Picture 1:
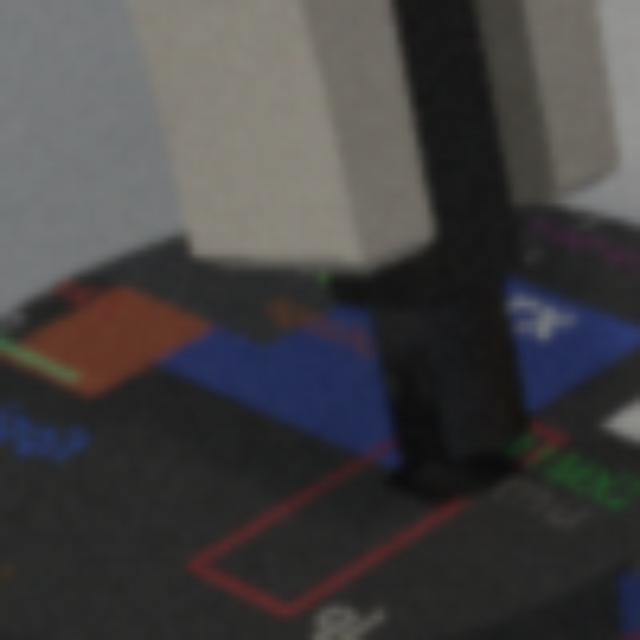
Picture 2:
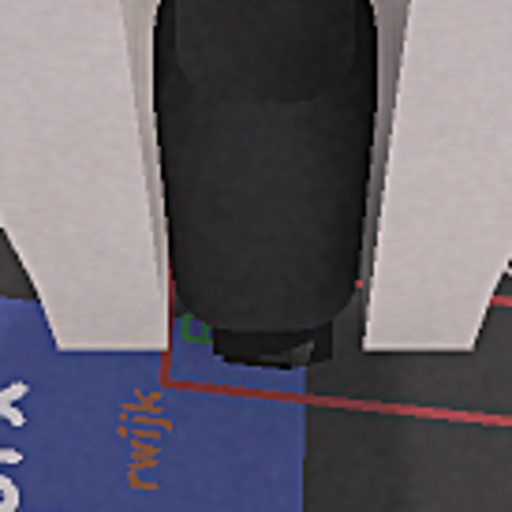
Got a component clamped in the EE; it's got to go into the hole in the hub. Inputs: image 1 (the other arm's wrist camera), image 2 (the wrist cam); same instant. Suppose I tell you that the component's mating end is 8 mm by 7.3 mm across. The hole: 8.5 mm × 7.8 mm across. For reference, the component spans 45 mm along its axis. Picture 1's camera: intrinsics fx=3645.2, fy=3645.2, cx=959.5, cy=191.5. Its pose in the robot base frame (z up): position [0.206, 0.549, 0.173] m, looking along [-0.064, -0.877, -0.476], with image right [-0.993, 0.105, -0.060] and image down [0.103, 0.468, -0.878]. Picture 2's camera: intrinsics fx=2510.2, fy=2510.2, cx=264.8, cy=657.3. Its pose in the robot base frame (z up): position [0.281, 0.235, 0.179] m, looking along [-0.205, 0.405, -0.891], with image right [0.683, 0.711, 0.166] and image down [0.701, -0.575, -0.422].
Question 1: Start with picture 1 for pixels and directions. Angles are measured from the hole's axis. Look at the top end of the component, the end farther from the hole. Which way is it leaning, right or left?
Left
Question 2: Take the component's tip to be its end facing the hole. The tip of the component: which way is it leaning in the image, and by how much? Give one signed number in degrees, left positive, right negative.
-2°
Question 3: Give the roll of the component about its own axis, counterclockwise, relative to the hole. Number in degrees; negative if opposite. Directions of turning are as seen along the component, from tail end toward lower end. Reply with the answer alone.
+3
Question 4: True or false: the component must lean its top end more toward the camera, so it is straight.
True
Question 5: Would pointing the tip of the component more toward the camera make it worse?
Yes
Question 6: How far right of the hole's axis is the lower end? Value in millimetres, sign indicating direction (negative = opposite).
+1.0
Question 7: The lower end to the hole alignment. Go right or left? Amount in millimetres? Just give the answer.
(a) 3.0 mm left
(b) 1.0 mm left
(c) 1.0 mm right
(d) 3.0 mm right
b
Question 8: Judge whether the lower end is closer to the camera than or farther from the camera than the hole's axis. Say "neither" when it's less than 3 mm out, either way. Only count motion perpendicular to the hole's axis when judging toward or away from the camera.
neither
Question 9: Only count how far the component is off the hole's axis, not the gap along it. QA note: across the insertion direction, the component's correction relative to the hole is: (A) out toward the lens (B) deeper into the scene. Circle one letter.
A
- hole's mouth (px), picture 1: (449, 471)
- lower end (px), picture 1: (459, 445)
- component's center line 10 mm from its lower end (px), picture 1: (434, 314)
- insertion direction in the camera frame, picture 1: [0.06, 0.88, 0.48]
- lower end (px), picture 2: (265, 302)
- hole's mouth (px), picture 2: (278, 317)
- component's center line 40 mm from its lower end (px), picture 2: (265, 60)
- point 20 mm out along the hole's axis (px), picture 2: (331, 147)
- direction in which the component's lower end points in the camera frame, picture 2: [0.00, 0.19, 0.98]
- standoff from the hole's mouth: 1.6 mm
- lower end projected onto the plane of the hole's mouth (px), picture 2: (261, 314)
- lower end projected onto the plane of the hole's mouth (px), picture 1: (462, 464)
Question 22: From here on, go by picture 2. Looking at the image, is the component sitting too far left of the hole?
Yes
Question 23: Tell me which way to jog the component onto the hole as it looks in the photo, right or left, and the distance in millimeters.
Right, 1.2 millimeters
